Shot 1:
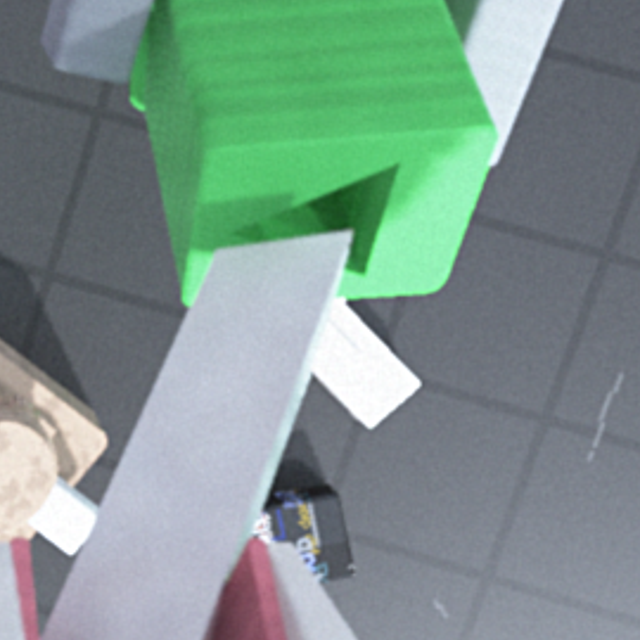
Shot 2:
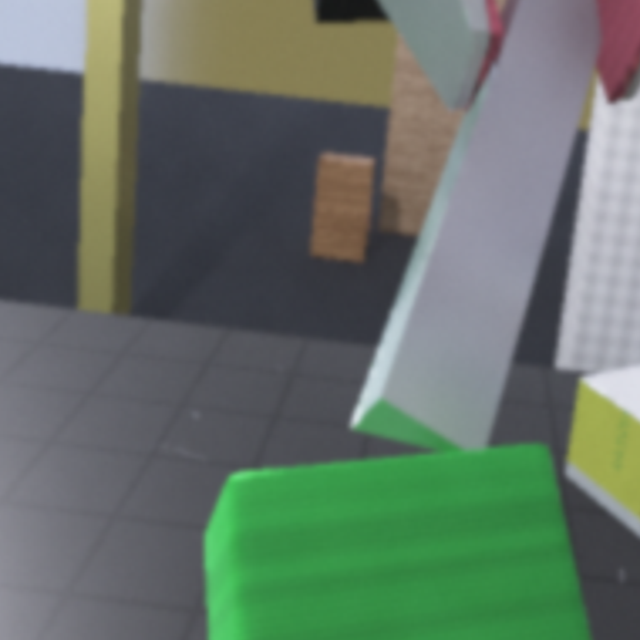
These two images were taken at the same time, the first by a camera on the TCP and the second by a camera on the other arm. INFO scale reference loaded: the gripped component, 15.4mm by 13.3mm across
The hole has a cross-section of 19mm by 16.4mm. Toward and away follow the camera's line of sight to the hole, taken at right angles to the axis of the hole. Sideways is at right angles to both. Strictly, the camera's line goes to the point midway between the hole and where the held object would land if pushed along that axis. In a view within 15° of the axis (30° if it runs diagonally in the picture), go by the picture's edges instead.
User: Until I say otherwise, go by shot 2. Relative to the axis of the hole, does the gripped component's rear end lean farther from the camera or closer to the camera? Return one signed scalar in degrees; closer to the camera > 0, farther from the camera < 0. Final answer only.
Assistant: -2
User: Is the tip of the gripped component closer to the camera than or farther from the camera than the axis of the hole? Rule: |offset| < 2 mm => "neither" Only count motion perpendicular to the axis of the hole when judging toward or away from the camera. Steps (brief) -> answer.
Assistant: Shot 2: tip at x=403, y=429, hole at x=367, y=491
Shot 1: tip at x=297, y=271, hole at x=330, y=226
Let g be the gap along the axis, d the offset away from shot 2's camera, and s the offset to the right in shot 2
s ≈ 4.6 mm
In shot 2 it looks 5.5 mm out along the axis: 0.98 g - 0.19 d = 5.5
In shot 1 it looks 3.7 mm out along the axis: 0.78 g + 0.52 d - 0.36 s = 3.7
Solving: g = 5.9 mm, d = 1.5 mm
Final answer: neither
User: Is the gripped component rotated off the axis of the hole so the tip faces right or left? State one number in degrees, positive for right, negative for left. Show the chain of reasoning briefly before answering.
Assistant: Tip at x=403, y=429
50 mm back along its center line: x=525, y=62
If it were straight, that would be at x=346, y=44
The difference has a component of 174.1 px right
At about 7.67 px/mm, that's 174.1 / 7.67 = 22.7 mm
Its rear end leans asin(22.7 / 50) = 27° that way, so its tip points left
Final answer: -27
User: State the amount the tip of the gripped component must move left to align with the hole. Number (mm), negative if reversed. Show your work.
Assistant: Tip at x=403, y=429, hole at x=367, y=491
Gap along the axis ≈ 5.9 mm
Pushed straight in, it lands at x=412, y=487
Its miss has a component of 45.6 px right
Scale that way ≈ 10.02 px/mm
Offset = 45.6 / 10.02 = 4.6 mm
Final answer: 4.6
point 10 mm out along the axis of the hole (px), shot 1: x=351, y=296
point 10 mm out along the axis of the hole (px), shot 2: x=354, y=393
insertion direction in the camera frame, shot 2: [0.16, 0.85, -0.50]
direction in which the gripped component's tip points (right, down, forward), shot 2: [-0.31, 0.81, -0.51]
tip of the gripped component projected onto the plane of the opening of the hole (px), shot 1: x=286, y=230
